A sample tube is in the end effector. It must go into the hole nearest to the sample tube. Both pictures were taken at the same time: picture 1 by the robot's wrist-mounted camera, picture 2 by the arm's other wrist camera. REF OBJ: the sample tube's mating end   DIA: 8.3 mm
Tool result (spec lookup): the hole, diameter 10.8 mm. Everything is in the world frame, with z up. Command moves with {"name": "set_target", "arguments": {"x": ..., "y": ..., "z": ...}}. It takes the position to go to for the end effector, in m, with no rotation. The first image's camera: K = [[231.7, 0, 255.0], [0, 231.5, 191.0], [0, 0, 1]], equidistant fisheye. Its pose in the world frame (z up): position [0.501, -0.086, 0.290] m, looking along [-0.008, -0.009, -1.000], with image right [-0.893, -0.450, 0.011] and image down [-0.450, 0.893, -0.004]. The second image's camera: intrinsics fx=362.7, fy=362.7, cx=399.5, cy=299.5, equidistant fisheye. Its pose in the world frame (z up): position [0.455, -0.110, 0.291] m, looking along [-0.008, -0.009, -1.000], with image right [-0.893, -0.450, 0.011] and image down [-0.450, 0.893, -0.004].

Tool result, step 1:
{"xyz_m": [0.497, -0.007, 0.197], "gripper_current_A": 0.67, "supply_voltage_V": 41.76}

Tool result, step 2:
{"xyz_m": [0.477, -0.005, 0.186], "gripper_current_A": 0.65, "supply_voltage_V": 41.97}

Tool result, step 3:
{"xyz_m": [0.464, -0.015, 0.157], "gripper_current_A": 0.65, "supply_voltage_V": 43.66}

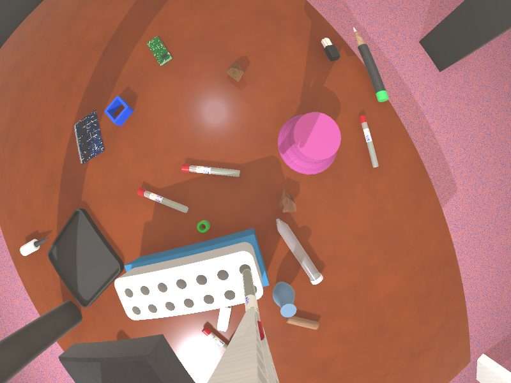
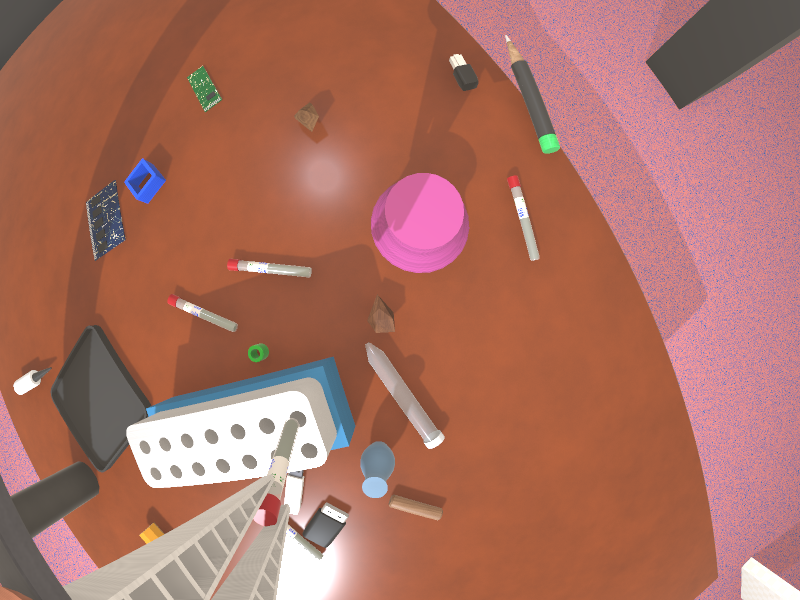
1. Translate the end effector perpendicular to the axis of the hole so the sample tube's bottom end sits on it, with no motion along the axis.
{"name": "set_target", "arguments": {"x": 0.464, "y": -0.010, "z": 0.157}}
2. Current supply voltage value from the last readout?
43.66 V
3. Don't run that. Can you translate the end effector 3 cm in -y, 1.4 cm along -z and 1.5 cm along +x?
{"name": "set_target", "arguments": {"x": 0.479, "y": -0.045, "z": 0.143}}
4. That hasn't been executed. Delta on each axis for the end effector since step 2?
[-0.013, -0.010, -0.029]
